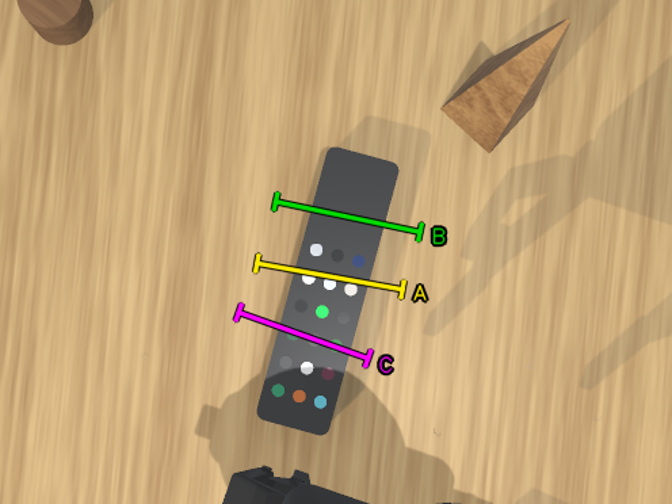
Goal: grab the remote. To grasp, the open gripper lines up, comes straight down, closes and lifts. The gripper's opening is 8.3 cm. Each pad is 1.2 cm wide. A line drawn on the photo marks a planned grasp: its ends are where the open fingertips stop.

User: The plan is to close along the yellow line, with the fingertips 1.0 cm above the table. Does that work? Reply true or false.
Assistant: true
